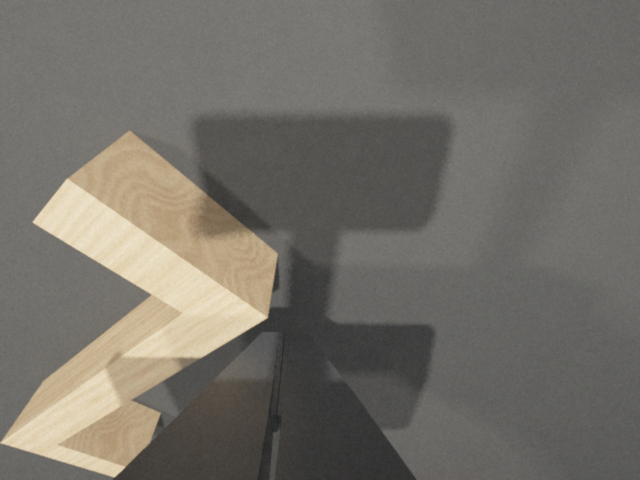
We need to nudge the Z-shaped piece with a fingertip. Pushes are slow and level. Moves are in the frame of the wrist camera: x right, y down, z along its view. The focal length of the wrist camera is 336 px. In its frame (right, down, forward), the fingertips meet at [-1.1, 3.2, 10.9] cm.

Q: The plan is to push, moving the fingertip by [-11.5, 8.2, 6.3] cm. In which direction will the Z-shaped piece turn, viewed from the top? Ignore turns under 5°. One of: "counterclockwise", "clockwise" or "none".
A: clockwise
